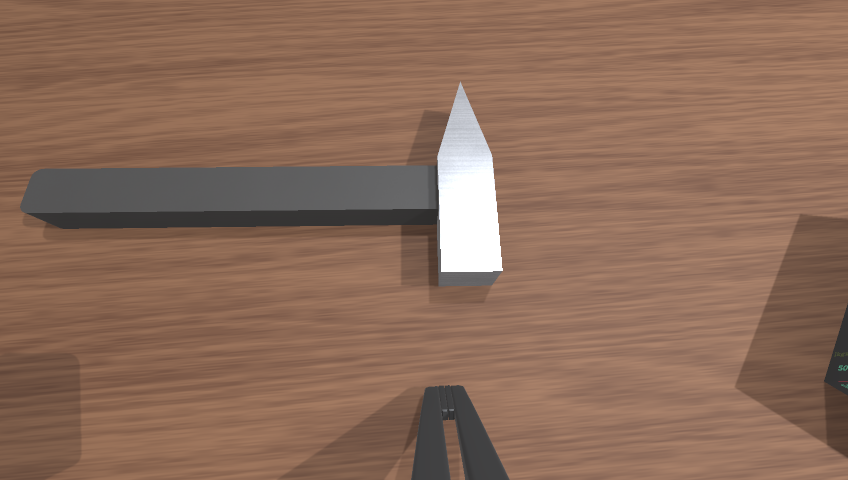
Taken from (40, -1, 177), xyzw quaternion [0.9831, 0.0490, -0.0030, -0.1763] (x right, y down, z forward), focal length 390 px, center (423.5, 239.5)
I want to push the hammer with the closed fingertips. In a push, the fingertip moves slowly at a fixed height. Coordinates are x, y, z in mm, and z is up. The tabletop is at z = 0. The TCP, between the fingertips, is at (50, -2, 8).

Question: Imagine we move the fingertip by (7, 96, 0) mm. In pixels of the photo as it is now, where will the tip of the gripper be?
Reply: (473, 181)

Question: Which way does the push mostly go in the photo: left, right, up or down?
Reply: up

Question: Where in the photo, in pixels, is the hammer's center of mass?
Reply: (438, 198)

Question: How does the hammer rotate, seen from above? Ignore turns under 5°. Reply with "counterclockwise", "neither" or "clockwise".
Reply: counterclockwise

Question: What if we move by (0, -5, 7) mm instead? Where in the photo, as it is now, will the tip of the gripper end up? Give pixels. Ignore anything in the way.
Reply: (444, 402)

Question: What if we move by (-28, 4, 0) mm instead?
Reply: (376, 371)
